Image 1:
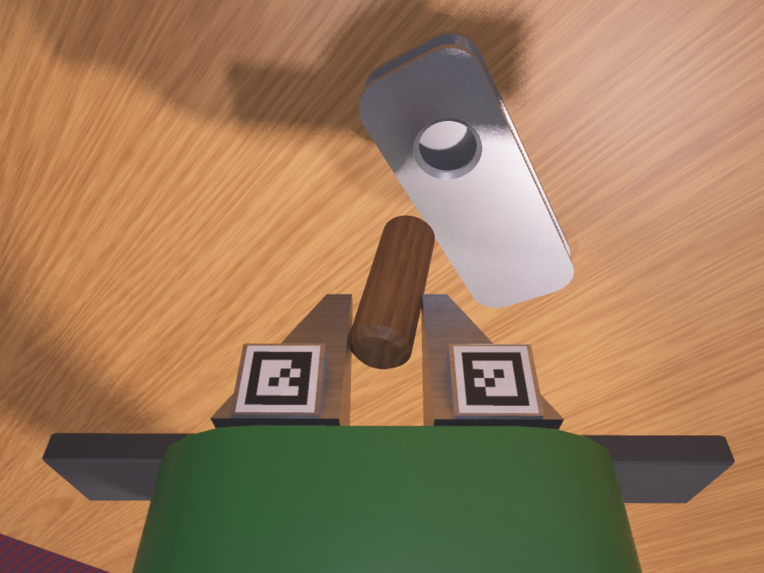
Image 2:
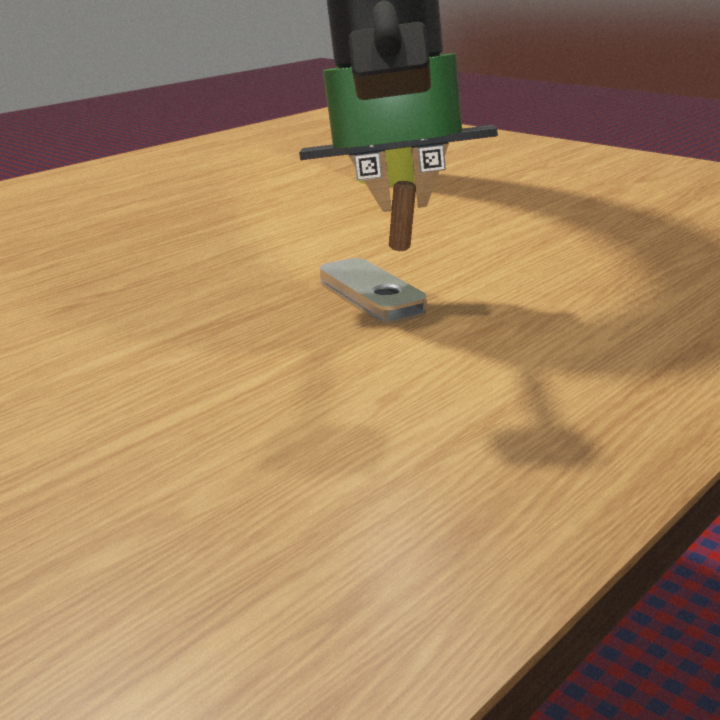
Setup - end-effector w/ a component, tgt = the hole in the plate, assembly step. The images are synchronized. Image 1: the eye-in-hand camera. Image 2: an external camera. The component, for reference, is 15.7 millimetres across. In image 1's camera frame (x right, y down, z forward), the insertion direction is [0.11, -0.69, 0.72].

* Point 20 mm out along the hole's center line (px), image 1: (445, 185)
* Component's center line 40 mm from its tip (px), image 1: (383, 331)
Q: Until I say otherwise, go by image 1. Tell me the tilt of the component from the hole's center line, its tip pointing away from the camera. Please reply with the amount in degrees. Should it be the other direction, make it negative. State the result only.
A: 0
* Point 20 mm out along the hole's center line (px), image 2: (386, 262)
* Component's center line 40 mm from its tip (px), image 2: (404, 193)
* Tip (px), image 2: (399, 248)
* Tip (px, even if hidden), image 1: (409, 233)
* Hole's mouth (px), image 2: (386, 289)
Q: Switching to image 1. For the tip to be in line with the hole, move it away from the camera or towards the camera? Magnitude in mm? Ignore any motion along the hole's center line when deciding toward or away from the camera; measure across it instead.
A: Towards, 13.8 mm
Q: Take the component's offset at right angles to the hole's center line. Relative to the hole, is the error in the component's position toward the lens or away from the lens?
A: Away from the lens
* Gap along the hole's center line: 25.4 mm
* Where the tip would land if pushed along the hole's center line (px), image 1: (415, 185)
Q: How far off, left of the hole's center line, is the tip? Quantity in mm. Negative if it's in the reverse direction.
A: 9.3
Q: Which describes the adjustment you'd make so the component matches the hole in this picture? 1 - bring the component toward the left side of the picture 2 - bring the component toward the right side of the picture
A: 2
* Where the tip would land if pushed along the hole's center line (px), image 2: (399, 282)
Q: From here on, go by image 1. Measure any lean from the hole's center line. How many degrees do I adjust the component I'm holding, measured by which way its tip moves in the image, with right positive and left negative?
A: -5°
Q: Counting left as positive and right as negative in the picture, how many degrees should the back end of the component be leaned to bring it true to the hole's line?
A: -5°
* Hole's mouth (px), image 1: (447, 150)
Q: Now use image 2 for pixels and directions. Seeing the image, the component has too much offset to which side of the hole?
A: The right
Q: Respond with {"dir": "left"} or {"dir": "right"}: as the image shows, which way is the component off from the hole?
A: {"dir": "right"}
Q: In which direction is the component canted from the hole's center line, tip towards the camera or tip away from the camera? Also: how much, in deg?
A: 0°
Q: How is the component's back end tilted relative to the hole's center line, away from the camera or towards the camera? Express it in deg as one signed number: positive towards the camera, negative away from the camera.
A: 0
